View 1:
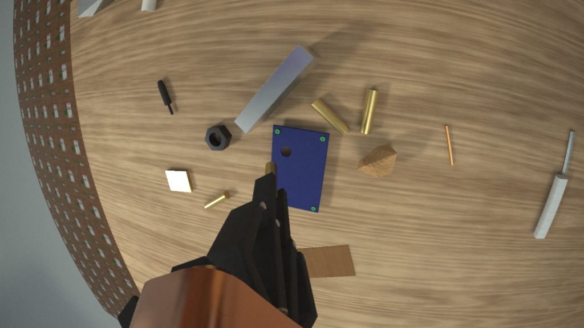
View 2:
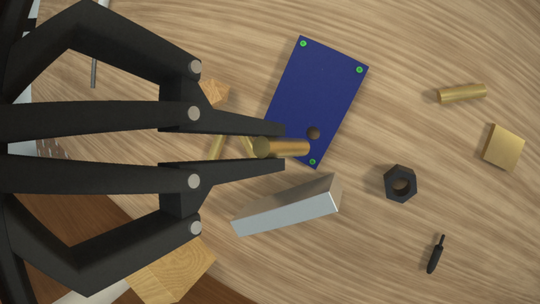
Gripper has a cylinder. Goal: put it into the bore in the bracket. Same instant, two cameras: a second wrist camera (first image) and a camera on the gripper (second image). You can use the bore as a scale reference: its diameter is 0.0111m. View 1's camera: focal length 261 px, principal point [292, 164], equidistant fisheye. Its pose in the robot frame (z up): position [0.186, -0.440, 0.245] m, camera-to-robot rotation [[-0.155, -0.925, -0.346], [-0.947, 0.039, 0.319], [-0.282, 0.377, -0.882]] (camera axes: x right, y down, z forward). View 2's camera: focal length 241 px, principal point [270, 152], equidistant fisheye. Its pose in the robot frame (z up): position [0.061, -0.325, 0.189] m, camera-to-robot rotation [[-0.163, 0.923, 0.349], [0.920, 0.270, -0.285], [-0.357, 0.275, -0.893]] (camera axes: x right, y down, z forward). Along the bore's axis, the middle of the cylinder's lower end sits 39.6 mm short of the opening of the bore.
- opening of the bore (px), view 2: [312, 133]
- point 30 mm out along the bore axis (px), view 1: [276, 163]
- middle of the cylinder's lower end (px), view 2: [302, 147]
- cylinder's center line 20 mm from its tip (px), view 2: [284, 147]
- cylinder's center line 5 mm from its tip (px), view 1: [271, 169]

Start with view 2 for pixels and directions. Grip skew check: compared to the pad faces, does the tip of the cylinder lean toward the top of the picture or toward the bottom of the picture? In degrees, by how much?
0 deg
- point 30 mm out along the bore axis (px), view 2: [304, 142]

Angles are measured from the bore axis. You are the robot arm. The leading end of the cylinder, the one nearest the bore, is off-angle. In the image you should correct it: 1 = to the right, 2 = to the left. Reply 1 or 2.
2

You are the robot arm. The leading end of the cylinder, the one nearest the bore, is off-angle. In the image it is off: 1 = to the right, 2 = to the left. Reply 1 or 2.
1

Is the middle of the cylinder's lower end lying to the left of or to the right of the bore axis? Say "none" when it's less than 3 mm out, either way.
none
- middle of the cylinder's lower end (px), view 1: [271, 166]
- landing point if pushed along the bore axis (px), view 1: [284, 151]
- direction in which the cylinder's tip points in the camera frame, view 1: [-0.05, -0.50, 0.86]

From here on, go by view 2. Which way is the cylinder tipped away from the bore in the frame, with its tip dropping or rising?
dropping
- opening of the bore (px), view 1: [286, 151]
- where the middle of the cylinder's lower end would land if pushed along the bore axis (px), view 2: [314, 134]

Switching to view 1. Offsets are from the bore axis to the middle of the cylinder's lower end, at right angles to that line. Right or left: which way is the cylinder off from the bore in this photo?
It's off to the left.

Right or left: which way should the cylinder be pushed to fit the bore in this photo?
It should be pushed to the right.
